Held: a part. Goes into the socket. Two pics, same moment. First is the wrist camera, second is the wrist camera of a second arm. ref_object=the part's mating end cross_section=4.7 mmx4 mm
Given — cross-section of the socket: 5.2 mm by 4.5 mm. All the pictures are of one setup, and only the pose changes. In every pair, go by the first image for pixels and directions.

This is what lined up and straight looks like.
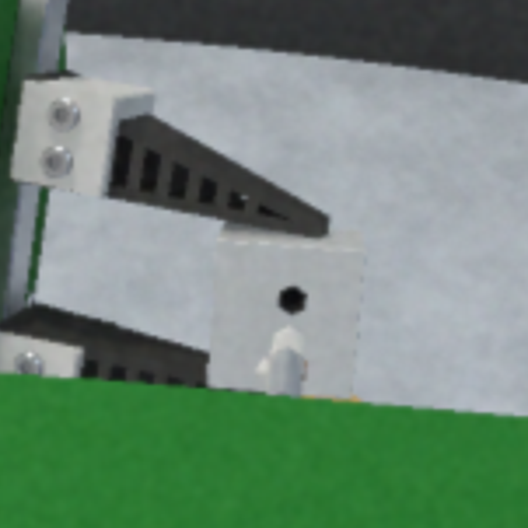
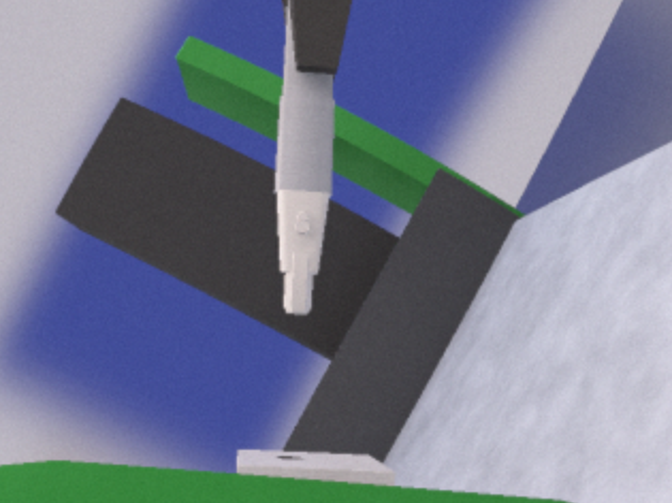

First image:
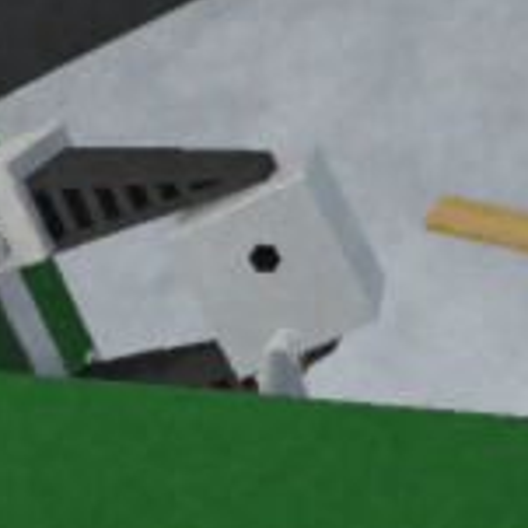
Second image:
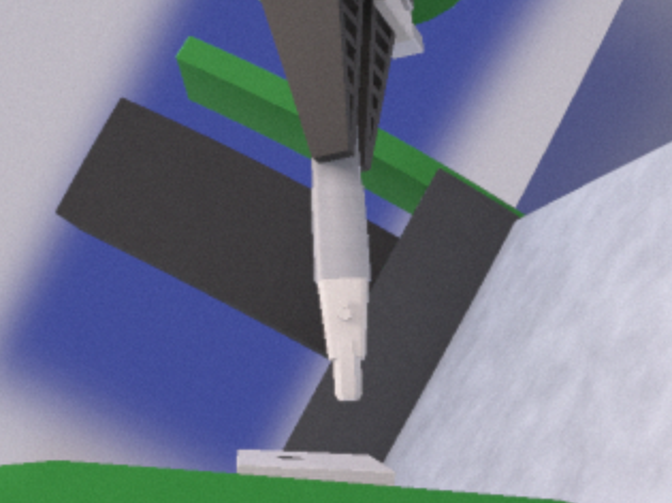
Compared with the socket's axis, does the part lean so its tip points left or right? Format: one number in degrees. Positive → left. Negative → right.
2
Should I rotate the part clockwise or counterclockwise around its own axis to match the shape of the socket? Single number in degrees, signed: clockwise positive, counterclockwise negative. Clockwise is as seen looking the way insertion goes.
-9
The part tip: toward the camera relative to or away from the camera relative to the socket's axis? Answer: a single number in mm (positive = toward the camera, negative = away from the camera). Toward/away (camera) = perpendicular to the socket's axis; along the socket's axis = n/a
-6.6
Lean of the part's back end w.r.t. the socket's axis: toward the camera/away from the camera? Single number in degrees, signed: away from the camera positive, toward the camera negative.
-9
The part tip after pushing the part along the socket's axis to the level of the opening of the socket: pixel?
(296, 313)

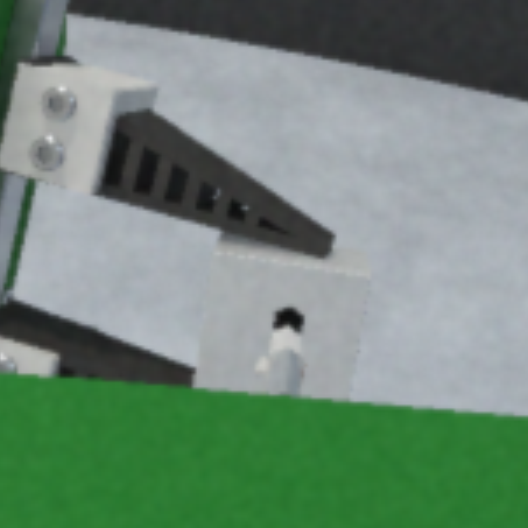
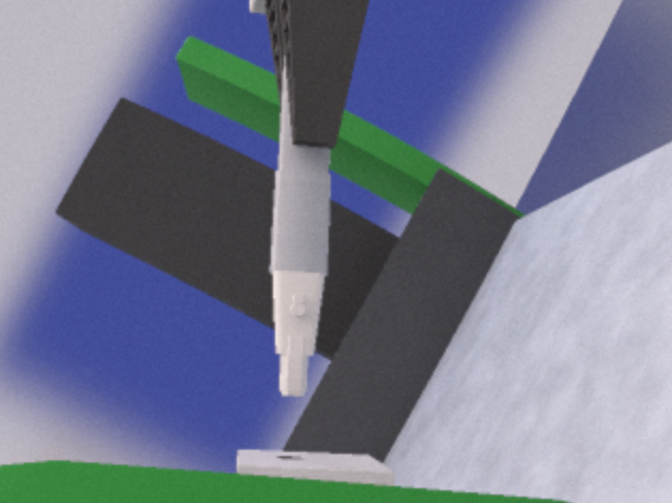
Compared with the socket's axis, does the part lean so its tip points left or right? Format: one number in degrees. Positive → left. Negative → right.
0
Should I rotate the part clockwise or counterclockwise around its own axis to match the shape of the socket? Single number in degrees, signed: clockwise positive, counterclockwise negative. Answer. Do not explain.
0
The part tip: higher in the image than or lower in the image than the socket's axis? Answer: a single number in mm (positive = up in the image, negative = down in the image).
0.1
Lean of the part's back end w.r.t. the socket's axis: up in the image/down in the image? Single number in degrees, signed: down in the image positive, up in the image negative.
0
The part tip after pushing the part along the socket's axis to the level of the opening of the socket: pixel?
(287, 321)

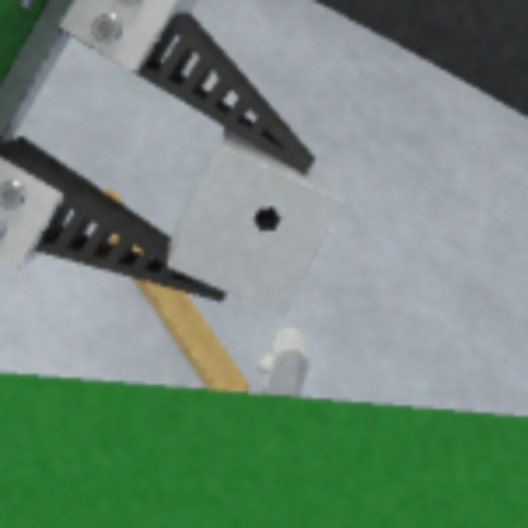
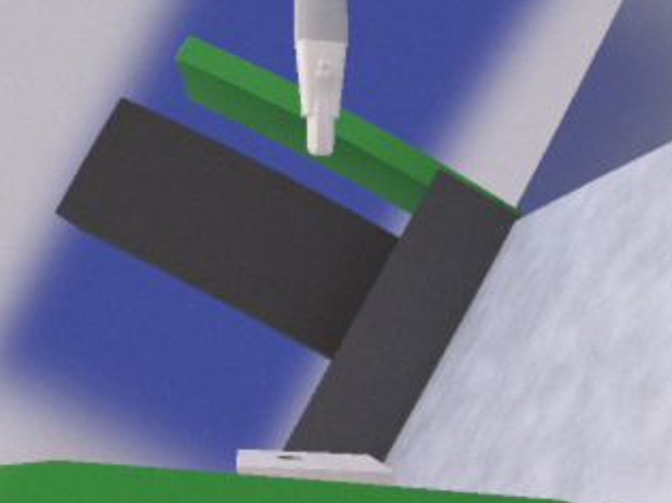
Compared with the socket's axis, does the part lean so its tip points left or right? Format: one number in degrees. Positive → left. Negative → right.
-4
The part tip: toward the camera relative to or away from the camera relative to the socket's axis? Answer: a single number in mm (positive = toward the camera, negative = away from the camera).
-3.6
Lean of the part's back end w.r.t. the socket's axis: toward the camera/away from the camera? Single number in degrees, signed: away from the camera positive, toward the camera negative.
-6
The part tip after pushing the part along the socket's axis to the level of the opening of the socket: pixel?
(270, 237)

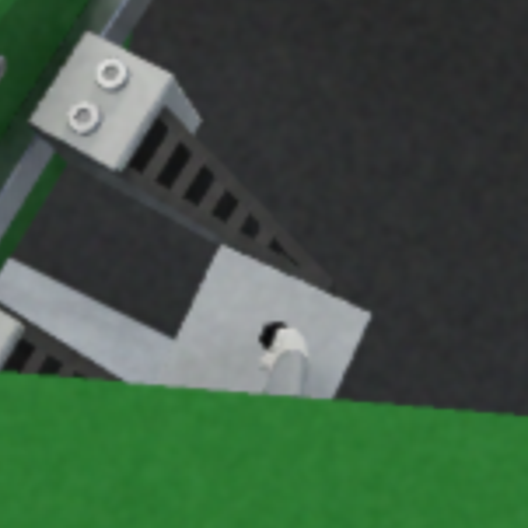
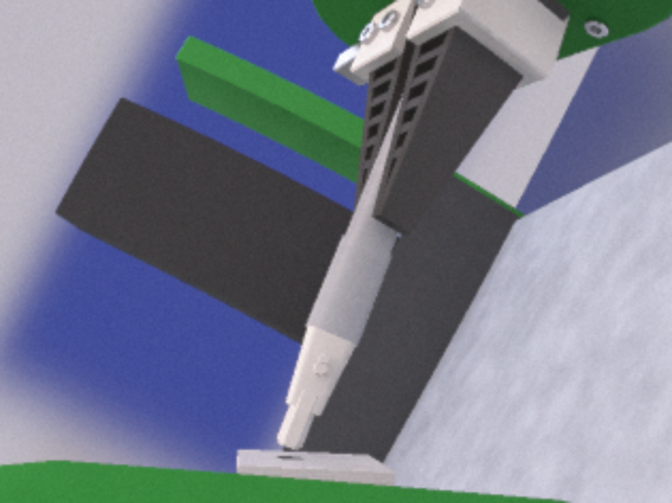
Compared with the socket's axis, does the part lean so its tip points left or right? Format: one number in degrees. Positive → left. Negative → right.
-3
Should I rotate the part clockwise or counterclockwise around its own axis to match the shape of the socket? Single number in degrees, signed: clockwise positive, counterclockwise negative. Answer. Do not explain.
1
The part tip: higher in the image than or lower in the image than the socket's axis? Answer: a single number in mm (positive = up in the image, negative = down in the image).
-0.5
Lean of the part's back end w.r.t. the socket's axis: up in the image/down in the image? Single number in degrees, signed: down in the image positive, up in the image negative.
19
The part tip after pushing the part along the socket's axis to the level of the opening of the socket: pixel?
(288, 341)
